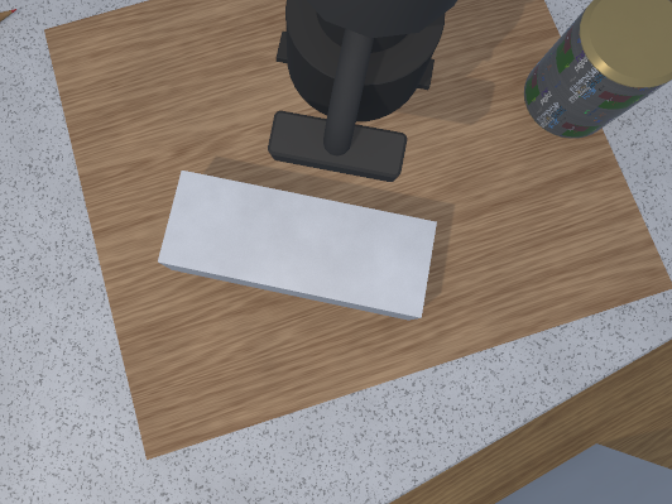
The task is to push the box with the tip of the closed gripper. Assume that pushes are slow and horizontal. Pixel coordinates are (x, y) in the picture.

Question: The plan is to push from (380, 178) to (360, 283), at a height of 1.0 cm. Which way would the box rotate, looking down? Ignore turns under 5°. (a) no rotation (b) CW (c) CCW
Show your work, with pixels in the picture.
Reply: In the picture, it goes mostly down.
The center of mass is at (297, 247).
The push's line passes right of the center of mass.
Pushing down, right of the center of mass, turns it clockwise.
Answer: b
